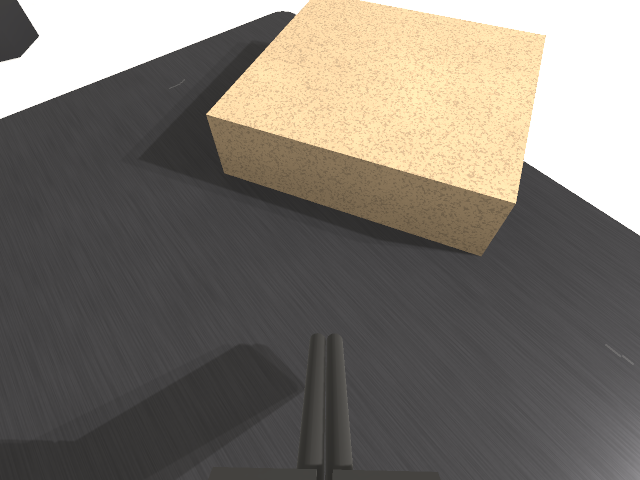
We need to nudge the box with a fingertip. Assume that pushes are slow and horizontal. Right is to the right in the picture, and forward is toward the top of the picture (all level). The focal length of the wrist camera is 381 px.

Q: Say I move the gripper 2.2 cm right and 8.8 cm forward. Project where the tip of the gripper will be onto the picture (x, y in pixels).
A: (378, 141)

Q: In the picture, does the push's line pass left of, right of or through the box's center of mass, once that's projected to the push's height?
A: Through it

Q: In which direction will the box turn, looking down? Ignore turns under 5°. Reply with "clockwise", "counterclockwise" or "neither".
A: neither

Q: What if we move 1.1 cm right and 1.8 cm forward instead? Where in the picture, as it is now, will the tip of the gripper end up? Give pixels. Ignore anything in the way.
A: (361, 299)

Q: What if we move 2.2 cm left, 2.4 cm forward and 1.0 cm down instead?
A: (259, 296)
